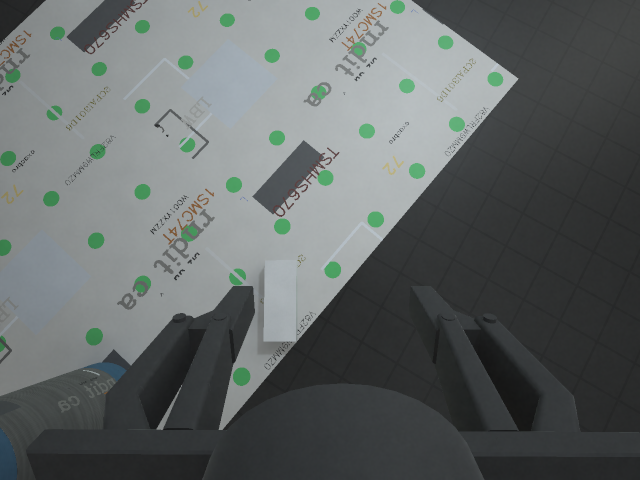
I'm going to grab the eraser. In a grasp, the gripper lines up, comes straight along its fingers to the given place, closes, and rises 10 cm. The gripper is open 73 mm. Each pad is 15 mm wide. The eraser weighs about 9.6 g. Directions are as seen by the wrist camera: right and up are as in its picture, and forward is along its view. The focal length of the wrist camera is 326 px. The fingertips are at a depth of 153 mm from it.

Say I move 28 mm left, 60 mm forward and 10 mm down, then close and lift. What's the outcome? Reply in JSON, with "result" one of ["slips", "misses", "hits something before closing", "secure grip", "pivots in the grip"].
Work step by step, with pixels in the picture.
Open fingertips: [230, 298] and [341, 298]
Their height above the table: 8 mm
Way in: clear.
The fingers overlap it by 7 mm from their tips.
Width at the pads: 20 mm
Once gripped, the pads press on it head-on.
Weight: about 9.6 g
Center of mass: [281, 299]
The pads can hold that.
Answer: {"result": "secure grip"}

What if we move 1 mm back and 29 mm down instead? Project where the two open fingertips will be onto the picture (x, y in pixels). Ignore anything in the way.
[253, 362] and [409, 362]

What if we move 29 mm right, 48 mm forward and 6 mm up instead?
[316, 276] and [435, 276]

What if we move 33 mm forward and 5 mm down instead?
[265, 297] and [393, 297]

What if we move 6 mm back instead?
[251, 302] and [413, 302]

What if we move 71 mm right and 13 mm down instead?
[404, 328] and [560, 328]

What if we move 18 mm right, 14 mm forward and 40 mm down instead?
[294, 372] and [437, 373]

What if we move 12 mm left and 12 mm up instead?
[228, 275] and [383, 275]

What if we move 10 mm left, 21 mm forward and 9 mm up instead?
[244, 275] and [380, 275]
